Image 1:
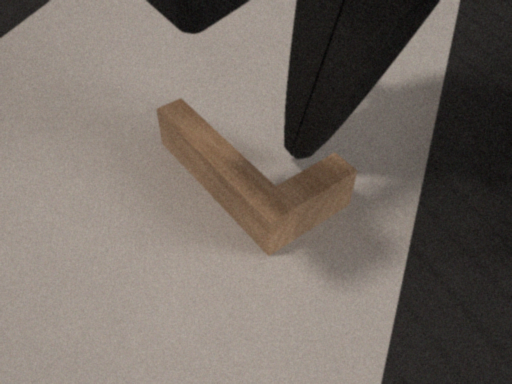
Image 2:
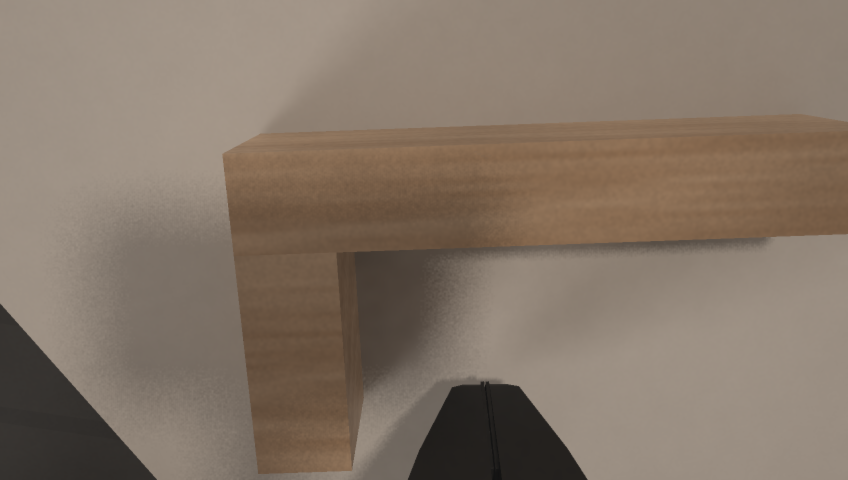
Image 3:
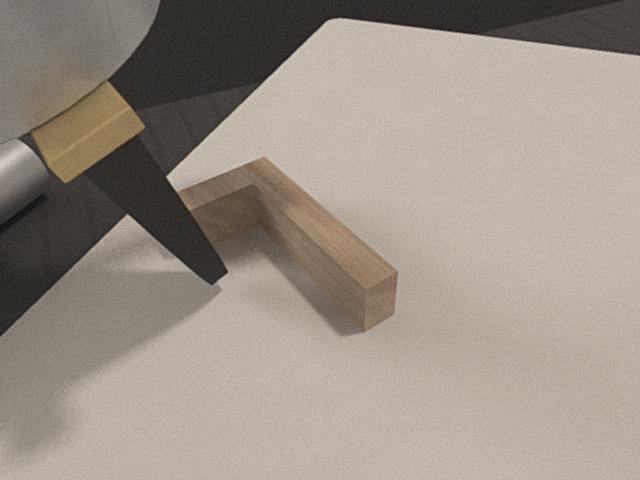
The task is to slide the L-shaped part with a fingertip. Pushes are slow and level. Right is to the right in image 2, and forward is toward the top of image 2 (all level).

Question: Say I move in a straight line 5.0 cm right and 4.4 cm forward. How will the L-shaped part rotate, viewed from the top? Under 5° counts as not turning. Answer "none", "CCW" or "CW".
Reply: CCW

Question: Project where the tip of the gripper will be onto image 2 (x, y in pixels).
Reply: (813, 136)

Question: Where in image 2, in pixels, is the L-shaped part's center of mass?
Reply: (473, 225)

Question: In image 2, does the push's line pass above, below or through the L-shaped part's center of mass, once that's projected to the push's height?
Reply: Below it

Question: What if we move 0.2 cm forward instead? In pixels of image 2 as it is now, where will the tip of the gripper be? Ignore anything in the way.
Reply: (484, 384)

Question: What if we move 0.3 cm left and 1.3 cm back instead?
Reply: (462, 464)
